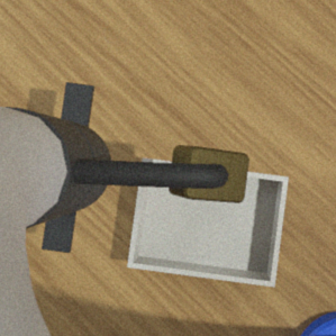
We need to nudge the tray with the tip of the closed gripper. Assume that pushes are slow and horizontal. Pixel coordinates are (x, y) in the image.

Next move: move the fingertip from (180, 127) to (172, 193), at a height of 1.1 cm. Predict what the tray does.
It slides, and turns counterclockwise by about 20° (seen from above).
